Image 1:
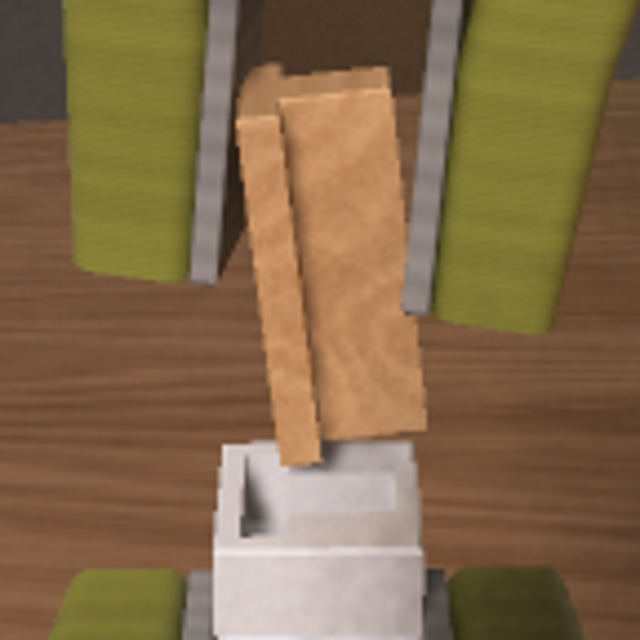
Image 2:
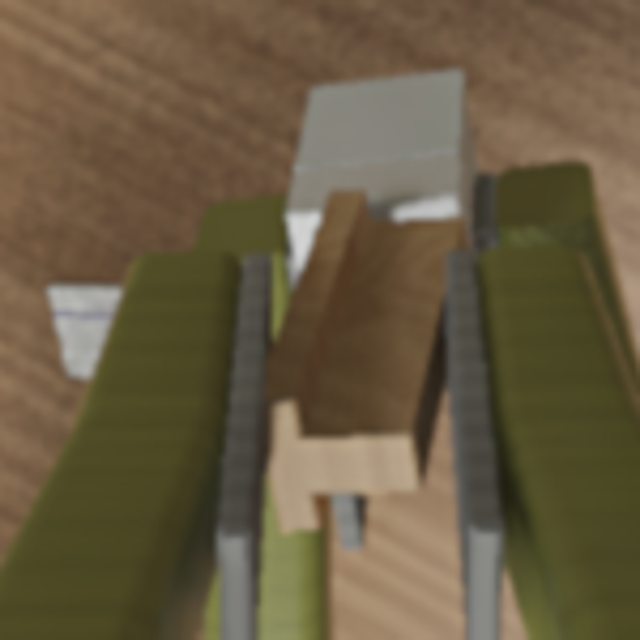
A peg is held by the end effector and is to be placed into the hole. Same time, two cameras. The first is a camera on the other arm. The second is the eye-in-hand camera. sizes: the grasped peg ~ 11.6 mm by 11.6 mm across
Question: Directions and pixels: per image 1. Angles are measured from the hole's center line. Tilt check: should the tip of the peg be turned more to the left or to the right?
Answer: left
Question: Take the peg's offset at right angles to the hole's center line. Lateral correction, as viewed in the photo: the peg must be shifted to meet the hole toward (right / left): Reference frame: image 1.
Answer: Left
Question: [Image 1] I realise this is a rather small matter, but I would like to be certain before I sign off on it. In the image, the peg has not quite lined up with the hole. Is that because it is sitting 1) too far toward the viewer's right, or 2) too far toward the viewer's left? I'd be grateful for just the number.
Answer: 1
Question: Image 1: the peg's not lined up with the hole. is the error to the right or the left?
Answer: to the right
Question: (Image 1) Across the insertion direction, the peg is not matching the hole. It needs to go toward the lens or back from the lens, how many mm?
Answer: Toward the lens, 5.3 mm.
